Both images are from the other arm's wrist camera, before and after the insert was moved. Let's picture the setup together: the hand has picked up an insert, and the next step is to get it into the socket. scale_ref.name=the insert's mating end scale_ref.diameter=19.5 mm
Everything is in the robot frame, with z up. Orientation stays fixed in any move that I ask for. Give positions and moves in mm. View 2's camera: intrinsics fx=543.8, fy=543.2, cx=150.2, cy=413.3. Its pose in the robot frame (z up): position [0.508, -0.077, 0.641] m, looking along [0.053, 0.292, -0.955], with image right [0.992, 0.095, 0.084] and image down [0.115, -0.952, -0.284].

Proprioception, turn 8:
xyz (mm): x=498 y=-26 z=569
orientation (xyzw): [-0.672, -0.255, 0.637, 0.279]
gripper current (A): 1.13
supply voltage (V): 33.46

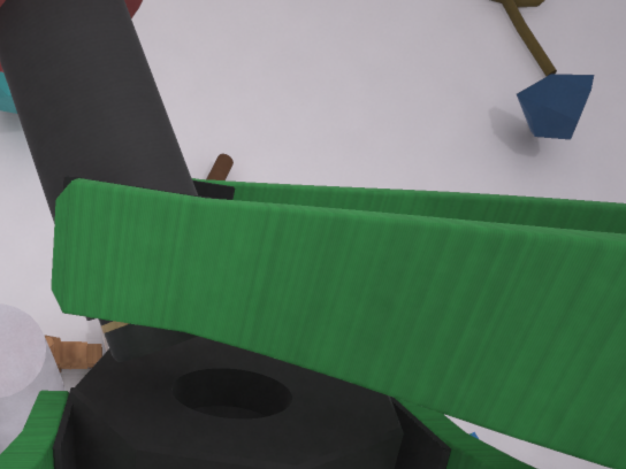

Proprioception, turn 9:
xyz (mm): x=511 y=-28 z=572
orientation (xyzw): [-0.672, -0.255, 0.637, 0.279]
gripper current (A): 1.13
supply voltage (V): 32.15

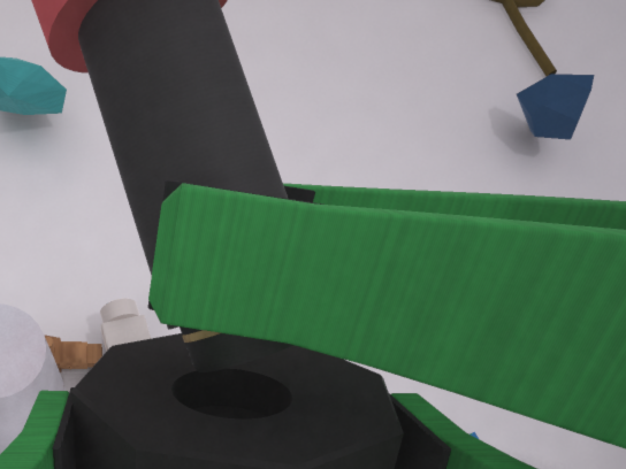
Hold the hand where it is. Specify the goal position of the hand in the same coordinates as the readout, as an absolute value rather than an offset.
x=511 y=-28 z=572

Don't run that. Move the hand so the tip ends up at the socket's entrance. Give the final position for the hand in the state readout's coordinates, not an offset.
x=510 y=-32 z=563

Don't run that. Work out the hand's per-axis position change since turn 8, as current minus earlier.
x=13 y=-2 z=3

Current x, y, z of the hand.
x=511 y=-28 z=572
